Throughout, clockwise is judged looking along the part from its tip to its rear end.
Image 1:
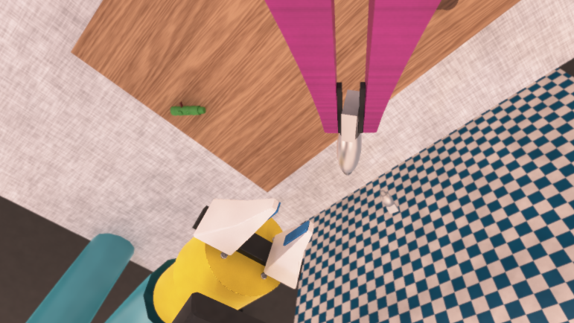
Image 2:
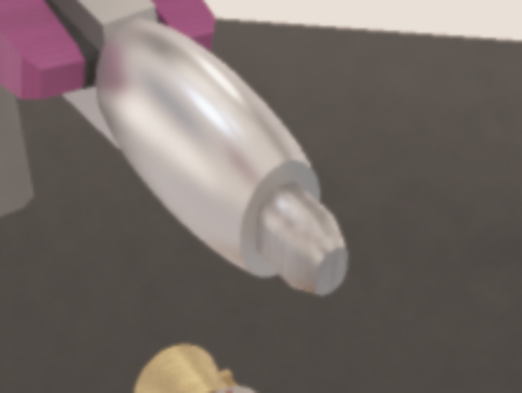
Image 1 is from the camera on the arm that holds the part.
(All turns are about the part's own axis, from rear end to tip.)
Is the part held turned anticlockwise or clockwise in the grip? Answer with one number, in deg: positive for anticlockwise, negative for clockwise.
9
